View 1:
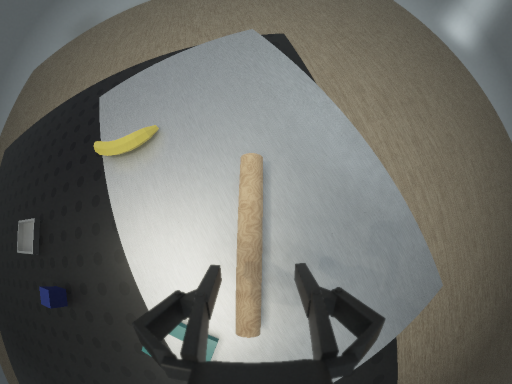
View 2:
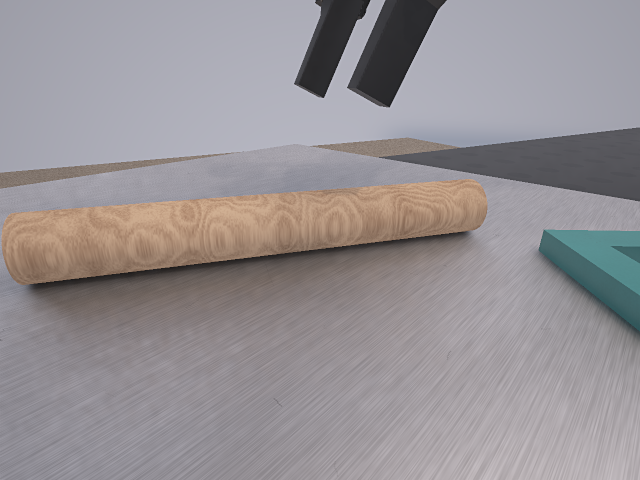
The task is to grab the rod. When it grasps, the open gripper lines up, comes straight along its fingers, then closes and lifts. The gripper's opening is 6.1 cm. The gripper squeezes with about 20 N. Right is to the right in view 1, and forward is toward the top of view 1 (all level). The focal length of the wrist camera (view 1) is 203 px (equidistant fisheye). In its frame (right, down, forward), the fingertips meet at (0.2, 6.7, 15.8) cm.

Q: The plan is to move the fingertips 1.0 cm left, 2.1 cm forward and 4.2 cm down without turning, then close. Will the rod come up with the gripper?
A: No

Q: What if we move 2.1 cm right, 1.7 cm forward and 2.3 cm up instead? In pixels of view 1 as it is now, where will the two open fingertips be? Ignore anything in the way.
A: (245, 253) and (327, 249)

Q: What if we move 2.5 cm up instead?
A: (215, 276) and (300, 274)

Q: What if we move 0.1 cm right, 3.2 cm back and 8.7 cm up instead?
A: (191, 355) and (331, 352)

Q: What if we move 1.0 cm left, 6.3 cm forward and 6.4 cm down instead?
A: (223, 214) and (275, 213)

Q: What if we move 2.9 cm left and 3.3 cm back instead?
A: (188, 307) and (259, 310)

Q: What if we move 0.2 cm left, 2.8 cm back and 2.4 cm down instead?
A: (223, 299) and (287, 298)

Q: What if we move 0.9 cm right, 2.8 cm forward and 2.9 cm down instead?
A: (236, 242) and (298, 241)

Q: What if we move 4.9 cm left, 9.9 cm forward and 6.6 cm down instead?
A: (195, 186) and (242, 185)
